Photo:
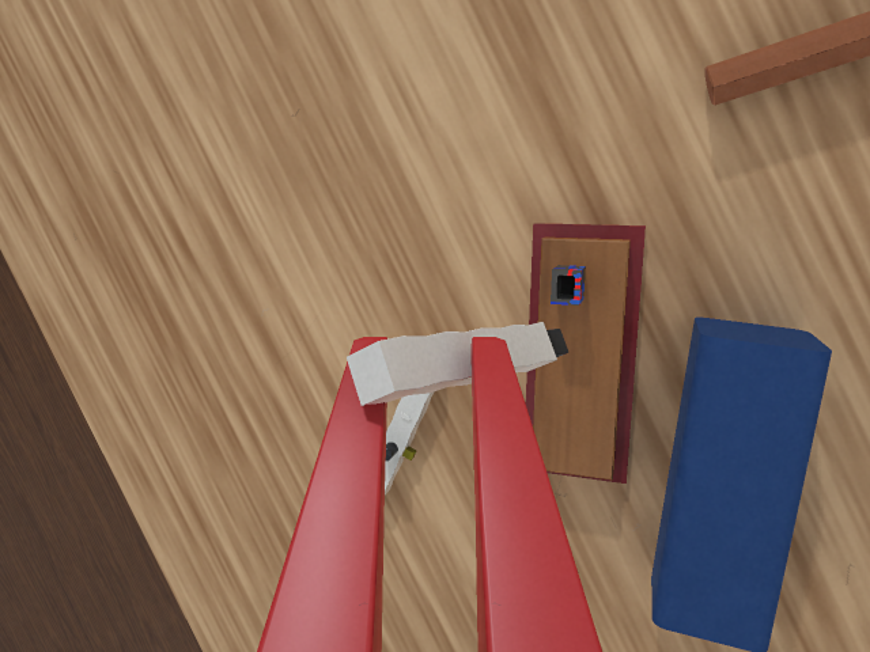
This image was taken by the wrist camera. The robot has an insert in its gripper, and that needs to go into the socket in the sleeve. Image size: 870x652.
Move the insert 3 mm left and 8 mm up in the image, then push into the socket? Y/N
No. Tilt the insert's rear end 19° right and 5° down in the image, pivoting on its tip. Roll it 27° clockwise, as seen from its rear end. Then make that move, and push it straight in.
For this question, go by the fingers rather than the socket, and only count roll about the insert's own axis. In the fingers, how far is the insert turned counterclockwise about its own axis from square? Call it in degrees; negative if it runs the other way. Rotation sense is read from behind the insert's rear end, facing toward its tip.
+23
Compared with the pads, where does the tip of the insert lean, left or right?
right
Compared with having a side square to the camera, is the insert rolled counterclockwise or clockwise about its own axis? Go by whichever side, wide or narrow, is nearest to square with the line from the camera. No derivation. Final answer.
counterclockwise
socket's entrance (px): [565, 287]
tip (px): [557, 343]
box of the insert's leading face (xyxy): [545, 327, 569, 358]
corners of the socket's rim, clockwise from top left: [557, 275], [575, 275], [574, 299], [556, 298]
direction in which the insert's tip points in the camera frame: [0.61, -0.06, 0.79]
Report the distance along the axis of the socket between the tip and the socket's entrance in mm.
Hard to tell when looking along the axis: roughly 27 to 47 mm. A look from the side would help.
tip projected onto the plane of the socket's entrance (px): [575, 315]
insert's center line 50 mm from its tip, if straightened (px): [514, 408]
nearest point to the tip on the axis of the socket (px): [544, 308]
